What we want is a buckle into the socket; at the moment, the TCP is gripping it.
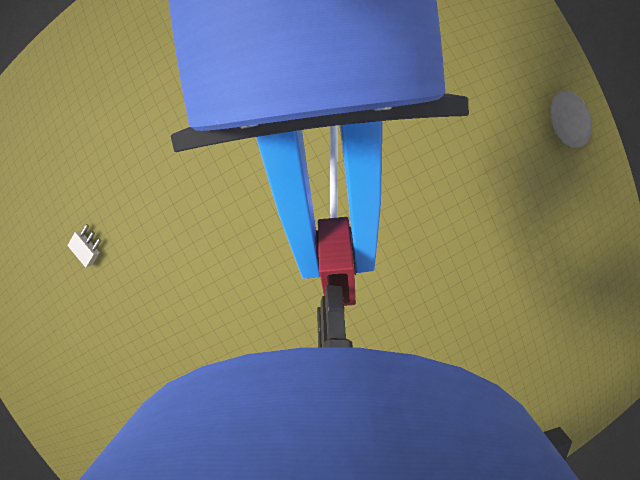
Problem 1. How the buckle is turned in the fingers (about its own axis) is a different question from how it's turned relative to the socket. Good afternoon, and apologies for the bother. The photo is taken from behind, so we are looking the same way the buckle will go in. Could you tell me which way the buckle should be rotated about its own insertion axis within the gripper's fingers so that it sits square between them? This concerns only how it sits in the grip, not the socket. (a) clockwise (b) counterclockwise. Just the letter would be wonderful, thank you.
b
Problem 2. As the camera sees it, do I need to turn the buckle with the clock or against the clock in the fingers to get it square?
against
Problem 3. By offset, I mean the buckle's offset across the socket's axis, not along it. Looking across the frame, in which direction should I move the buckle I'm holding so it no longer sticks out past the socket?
To the right.
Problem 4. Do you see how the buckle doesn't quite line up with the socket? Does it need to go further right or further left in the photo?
It needs to go further right.
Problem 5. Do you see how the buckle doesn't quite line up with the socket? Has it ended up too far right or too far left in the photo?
It's ended up too far left.
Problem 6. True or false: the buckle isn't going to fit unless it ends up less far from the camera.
True
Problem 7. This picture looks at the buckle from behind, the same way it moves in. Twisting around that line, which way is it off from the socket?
Clockwise.
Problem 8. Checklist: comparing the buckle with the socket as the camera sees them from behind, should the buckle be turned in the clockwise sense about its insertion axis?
No
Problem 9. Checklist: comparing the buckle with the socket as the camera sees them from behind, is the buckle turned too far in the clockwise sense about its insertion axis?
Yes
